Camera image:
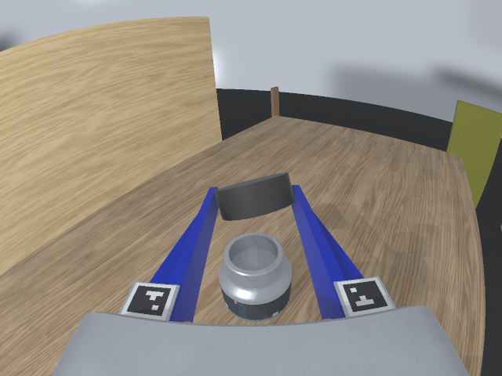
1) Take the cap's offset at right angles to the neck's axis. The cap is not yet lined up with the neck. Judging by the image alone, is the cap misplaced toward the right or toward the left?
Toward the right
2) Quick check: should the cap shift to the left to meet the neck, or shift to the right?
It should shift to the left.
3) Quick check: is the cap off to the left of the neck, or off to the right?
It's off to the right.
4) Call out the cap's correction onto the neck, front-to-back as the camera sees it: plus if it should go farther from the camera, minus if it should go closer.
-2.3 mm
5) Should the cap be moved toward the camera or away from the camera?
toward the camera
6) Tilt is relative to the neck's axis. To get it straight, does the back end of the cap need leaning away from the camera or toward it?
Toward the camera
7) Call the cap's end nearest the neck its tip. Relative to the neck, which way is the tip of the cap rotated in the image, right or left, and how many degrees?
Right, 10 degrees
